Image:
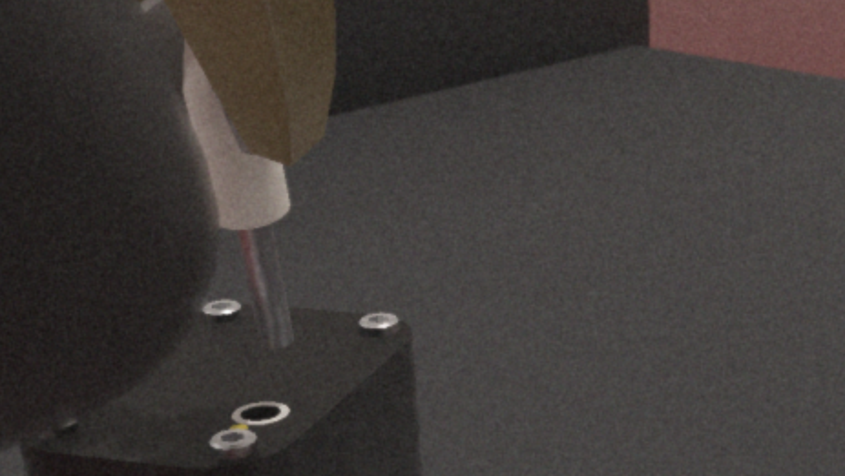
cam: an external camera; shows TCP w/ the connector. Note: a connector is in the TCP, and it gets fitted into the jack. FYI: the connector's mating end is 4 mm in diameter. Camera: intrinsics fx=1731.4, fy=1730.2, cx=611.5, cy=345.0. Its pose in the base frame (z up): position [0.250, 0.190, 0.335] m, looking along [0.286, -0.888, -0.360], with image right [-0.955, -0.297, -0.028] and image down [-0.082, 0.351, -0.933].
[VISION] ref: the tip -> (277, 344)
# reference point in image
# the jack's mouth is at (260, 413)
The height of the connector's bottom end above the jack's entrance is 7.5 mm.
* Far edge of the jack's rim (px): (260, 405)
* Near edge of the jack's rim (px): (261, 421)
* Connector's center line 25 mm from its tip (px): (238, 153)
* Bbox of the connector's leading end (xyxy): [265, 338, 289, 351]
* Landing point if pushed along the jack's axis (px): (283, 403)
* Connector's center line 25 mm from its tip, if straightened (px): (256, 135)

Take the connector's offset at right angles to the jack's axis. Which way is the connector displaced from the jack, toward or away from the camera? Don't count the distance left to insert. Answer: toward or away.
away

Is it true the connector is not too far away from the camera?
No

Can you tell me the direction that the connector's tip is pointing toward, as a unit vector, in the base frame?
[0.03, -0.22, -0.98]

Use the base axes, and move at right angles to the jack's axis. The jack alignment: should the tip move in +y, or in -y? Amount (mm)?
+y, 3.3 mm

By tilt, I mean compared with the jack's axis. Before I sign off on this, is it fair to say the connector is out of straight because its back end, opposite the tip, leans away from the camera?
No

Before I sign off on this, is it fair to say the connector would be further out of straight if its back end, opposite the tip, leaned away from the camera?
No

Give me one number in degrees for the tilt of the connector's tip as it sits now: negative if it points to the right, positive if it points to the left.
-5°

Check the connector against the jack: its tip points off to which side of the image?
Right
